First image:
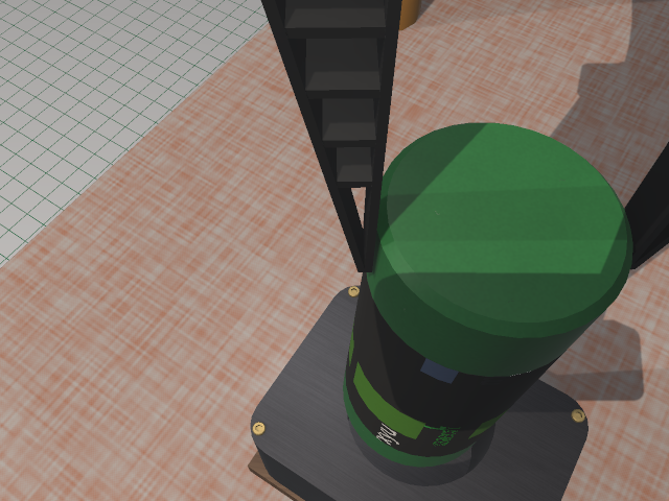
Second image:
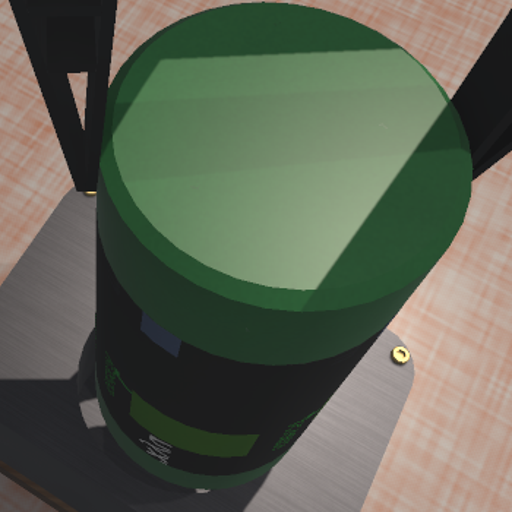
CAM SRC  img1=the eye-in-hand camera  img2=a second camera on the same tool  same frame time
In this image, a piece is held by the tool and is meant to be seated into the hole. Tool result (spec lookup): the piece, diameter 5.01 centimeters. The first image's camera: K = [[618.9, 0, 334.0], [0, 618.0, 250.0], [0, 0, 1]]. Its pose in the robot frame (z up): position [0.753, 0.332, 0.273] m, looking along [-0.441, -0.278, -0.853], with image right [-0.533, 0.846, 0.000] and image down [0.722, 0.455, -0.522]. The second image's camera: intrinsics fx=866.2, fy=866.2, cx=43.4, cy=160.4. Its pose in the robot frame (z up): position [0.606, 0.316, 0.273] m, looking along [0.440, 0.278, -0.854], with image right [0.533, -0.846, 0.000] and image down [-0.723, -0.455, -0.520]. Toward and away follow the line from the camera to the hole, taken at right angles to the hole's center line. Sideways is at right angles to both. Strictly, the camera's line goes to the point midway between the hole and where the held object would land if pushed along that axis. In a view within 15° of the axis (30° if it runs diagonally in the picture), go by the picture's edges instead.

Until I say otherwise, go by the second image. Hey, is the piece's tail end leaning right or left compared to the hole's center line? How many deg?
left, 2.6°

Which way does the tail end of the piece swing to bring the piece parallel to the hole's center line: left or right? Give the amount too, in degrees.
right, 2.6°

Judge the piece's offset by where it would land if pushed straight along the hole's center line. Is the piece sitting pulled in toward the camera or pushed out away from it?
Pulled in toward the camera, 0.8 mm.

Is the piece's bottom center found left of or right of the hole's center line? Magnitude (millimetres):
right, 3.8 mm

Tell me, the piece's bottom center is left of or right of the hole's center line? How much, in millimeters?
right, 3.8 mm

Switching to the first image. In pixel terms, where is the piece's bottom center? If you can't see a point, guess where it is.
(415, 392)

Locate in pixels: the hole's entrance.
(420, 408)

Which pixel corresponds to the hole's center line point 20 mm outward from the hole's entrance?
(428, 389)

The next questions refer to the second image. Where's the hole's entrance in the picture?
(180, 384)

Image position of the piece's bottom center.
(198, 382)

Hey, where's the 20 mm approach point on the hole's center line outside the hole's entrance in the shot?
(192, 358)

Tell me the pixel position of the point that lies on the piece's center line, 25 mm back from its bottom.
(210, 347)

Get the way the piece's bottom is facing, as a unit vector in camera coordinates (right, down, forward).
[0.05, 0.53, 0.85]

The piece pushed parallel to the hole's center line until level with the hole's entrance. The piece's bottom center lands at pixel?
(193, 394)

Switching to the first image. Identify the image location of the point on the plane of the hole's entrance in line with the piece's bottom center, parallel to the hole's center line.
(412, 401)
